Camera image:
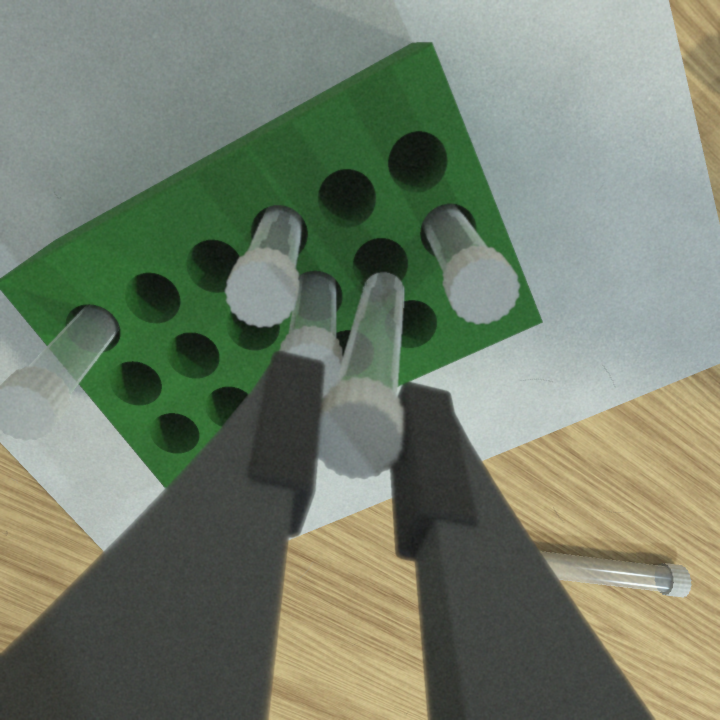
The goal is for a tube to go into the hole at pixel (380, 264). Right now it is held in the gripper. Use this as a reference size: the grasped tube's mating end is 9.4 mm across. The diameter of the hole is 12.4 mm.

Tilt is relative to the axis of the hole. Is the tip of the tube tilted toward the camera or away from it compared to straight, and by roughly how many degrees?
Away from the camera, 5°

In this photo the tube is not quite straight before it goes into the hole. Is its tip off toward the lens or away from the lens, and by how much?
Away from the lens, 5°

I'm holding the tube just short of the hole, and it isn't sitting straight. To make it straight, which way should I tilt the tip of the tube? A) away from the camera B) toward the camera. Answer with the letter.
B

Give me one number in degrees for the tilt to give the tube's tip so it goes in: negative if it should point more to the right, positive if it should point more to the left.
+6°

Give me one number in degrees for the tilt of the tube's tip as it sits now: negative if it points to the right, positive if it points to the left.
-6°

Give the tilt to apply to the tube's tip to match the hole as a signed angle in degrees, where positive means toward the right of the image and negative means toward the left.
-6°

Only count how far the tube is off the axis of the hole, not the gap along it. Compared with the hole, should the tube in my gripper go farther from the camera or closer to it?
It should go closer to the camera.
